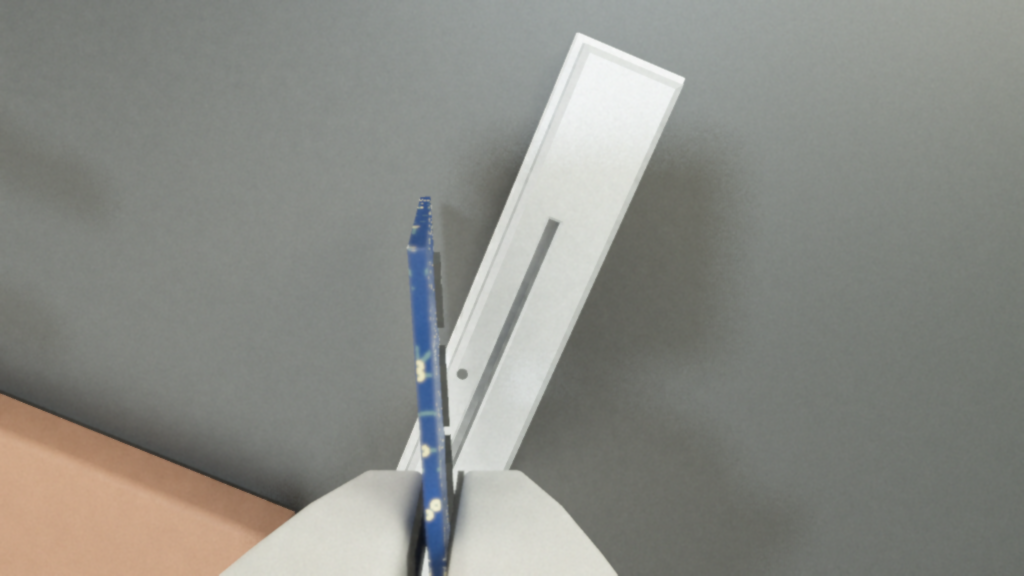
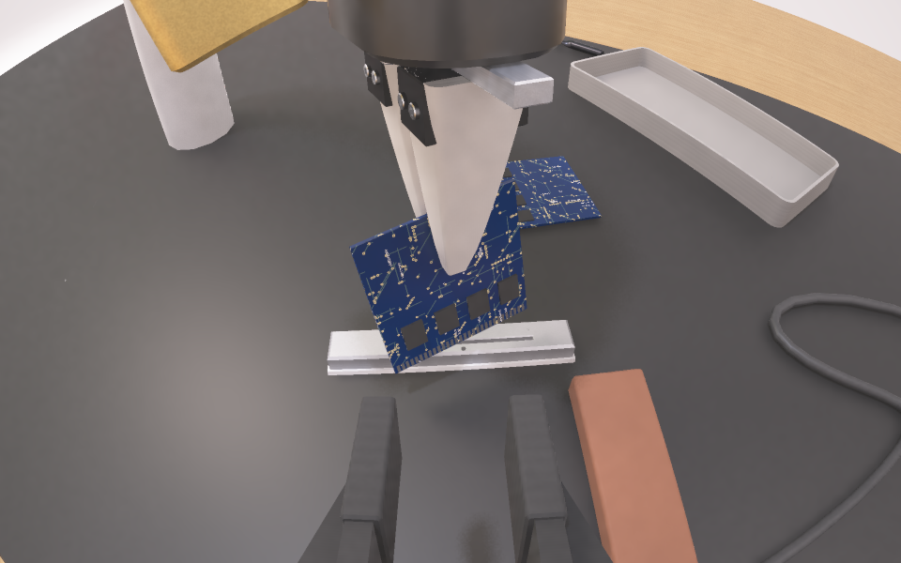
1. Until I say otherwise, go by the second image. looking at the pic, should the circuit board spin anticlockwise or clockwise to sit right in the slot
clockwise

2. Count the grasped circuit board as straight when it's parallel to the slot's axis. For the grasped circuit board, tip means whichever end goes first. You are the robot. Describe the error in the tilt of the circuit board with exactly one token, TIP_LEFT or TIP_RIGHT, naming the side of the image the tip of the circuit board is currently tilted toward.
TIP_RIGHT

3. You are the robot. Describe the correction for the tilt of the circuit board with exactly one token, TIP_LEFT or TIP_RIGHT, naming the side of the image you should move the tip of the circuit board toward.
TIP_LEFT

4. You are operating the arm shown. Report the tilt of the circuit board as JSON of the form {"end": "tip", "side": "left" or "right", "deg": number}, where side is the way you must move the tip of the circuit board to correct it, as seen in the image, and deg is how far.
{"end": "tip", "side": "left", "deg": 8}

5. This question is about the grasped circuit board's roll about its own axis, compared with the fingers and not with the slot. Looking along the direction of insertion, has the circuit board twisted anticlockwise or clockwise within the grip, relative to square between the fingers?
anticlockwise

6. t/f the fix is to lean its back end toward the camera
true

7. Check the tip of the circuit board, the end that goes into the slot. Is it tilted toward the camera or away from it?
Toward the camera

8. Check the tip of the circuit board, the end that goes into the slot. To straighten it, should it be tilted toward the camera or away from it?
Away from it

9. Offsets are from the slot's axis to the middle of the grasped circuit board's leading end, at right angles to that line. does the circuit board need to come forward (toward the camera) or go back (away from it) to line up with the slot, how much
back, 8.2 mm

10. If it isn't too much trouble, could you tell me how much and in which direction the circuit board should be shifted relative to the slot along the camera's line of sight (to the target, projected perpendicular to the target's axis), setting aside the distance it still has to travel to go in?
8.2 mm away from the camera

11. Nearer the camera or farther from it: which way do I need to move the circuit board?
Farther from it.
